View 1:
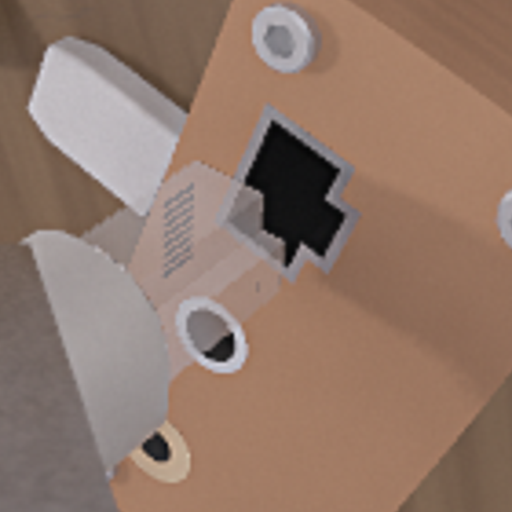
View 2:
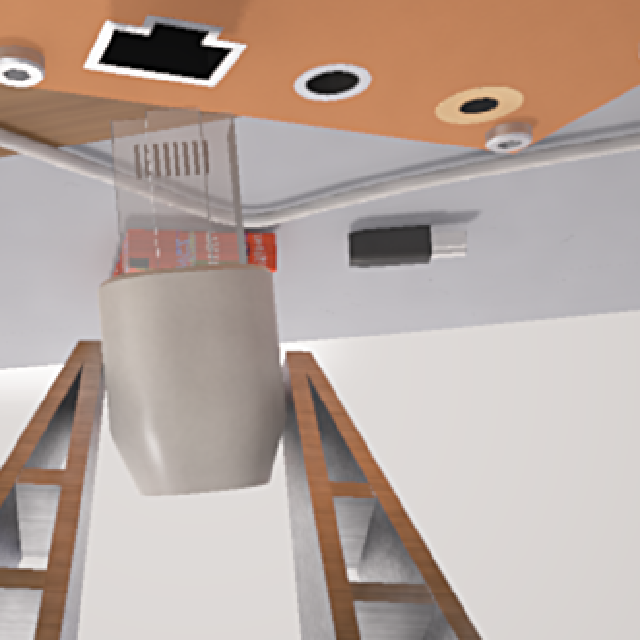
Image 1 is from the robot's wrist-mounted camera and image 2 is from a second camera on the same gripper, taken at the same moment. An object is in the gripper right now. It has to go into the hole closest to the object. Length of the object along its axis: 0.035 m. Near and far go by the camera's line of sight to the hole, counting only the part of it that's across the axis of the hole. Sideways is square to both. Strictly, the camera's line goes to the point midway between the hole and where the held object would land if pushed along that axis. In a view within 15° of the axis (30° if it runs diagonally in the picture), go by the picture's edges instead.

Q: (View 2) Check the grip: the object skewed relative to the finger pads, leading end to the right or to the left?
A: left
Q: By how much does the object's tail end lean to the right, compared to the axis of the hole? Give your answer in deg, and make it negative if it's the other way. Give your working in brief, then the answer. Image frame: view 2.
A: Leading end at [170, 126]
30 mm back along its center line: [198, 433]
If it were straight, that would be at [176, 434]
The difference has a component of 22.5 px to the right
At about 10.62 px/mm, that's 22.5 / 10.62 = 2.1 mm
Its tail end leans asin(2.1 / 30) = 4° that way, so its leading end points to the left
=> 4
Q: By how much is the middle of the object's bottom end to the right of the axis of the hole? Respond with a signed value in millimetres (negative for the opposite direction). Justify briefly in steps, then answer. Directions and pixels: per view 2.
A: Leading end at [170, 126], hole at [164, 56]
Gap along the axis ≈ 7.1 mm
Pushed straight in, it lands at [169, 58]
Its miss has a component of 4.9 px to the right
Scale that way ≈ 10.16 px/mm
Offset = 4.9 / 10.16 = 0.5 mm
=> 0.5
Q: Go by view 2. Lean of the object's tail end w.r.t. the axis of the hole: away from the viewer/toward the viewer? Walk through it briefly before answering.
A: If it were straight, the object would be seen about 66° from end-on
It's seen about 71° from end-on
Its tail end leans 71 - 66 = 5° away from the viewer, so its leading end points toward the viewer
=> away
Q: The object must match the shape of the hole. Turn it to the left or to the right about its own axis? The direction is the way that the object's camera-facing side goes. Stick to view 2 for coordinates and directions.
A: right
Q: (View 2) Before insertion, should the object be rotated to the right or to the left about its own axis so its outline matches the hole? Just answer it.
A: right
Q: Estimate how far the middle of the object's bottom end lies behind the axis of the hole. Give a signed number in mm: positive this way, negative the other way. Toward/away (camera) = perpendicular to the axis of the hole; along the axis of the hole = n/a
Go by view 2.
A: 0.5
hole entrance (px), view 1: [281, 195]
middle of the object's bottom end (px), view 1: [228, 235]
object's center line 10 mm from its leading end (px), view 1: [144, 297]
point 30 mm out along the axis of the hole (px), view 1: [42, 382]
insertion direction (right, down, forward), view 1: [0.68, -0.51, 0.53]
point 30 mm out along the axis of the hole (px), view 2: [170, 357]
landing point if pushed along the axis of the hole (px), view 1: [275, 198]
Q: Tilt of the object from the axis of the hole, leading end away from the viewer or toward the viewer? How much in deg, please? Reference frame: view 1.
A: 6° toward
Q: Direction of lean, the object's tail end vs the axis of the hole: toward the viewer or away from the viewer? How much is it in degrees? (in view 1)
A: 6° away
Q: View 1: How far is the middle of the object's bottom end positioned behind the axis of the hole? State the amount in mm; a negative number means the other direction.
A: 0.7
